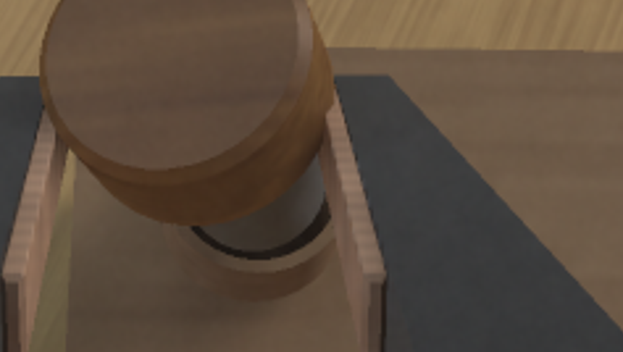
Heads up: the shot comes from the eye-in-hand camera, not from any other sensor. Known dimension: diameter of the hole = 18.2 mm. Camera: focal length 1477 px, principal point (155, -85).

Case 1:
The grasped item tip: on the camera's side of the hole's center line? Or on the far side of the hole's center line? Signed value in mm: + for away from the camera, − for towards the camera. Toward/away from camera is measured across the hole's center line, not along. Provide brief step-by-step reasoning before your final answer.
Bottom at (256, 181), hole at (255, 178)
Gap along the axis ≈ 5.1 mm
Pushed straight in, it lands at (254, 198)
Its miss has a component of 20.4 px towards the camera
Scale that way ≈ 8.79 px/mm
Offset = 20.4 / 8.79 = 2.3 mm
So: -2.3
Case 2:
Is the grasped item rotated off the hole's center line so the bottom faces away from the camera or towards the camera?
away
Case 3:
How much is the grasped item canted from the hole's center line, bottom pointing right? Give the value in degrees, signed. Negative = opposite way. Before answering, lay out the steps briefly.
Bottom at (256, 181)
30 mm back along its center line: (183, 66)
If it were straight, that would be at (272, 56)
The difference has a component of 86.5 px left
At about 11.46 px/mm, that's 86.5 / 11.46 = 7.5 mm
Its top leans asin(7.5 / 30) = 14° that way, so its bottom points right
So: 14
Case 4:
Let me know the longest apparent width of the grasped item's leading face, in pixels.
142 px
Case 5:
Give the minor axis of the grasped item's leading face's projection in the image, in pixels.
132 px
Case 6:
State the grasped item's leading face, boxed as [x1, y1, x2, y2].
[188, 115, 326, 250]
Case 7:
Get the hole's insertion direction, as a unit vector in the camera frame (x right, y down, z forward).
[0.01, 0.52, 0.86]
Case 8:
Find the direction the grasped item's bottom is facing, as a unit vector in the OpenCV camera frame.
[0.27, 0.49, 0.83]
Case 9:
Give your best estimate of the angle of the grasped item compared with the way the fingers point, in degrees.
46 degrees
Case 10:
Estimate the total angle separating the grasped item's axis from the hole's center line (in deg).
15 degrees
